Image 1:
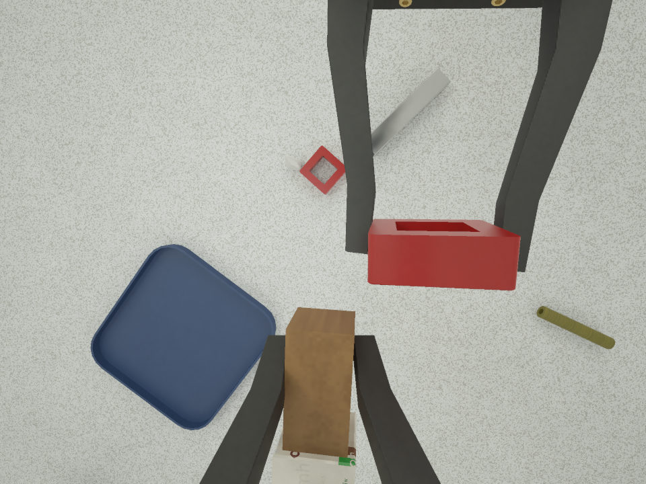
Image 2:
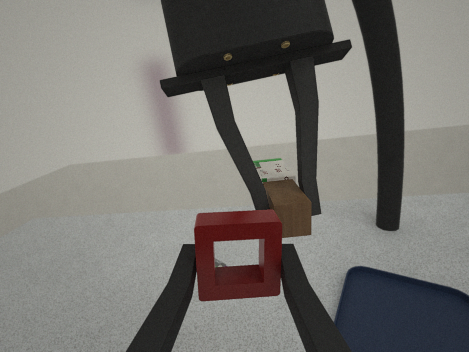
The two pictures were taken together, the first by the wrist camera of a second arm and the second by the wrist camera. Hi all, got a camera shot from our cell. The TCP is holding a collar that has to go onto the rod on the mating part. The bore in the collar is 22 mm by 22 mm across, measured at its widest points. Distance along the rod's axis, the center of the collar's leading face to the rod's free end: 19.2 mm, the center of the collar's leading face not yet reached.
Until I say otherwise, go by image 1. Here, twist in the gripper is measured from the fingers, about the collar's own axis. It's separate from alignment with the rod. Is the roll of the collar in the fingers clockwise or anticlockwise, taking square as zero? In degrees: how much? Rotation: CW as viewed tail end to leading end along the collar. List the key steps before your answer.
Across its leading end, its midline runs from (370, 267) to (494, 271)
Square in the fingers, that would run from (370, 267) to (494, 271)
So it's rolled about 0°
So: 0°

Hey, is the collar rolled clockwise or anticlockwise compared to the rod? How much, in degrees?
Clockwise, 5°

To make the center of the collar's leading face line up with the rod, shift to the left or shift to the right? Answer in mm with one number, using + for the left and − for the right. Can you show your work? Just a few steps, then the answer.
Leading end at (430, 269), rod at (323, 319)
Gap along the axis ≈ 19.2 mm
Pushed straight on, it lands at (425, 327)
Its miss has a component of 102.5 px to the right
Scale that way ≈ 3.1 px/mm
Offset = 102.5 / 3.1 = 33.1 mm
So: 33.1

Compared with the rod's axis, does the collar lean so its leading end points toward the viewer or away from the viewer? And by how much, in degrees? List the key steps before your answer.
If it were straight, the collar would be seen about 79° from end-on
It's seen about 76° from end-on
Its tail end leans 79 - 76 = 3° toward the viewer, so its leading end points away from the viewer
So: Away, 3°

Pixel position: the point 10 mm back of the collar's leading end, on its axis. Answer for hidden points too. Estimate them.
(432, 238)

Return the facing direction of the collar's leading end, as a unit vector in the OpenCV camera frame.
[0.01, 0.98, 0.18]

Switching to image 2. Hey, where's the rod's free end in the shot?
(293, 220)

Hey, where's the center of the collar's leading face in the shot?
(236, 246)

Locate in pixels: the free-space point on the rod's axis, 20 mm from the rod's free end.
(303, 240)

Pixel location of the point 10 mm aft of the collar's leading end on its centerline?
(238, 257)

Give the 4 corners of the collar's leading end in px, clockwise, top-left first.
(196, 212), (274, 208), (273, 276), (200, 281)

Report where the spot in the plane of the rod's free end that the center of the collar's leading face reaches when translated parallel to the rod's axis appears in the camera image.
(235, 226)
